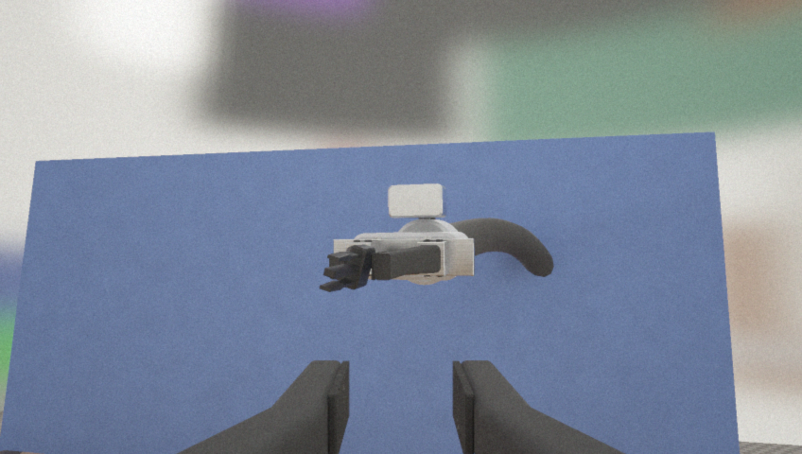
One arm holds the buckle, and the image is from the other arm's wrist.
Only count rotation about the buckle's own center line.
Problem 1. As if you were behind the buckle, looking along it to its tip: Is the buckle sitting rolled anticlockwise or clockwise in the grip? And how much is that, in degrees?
anticlockwise, 16.4°
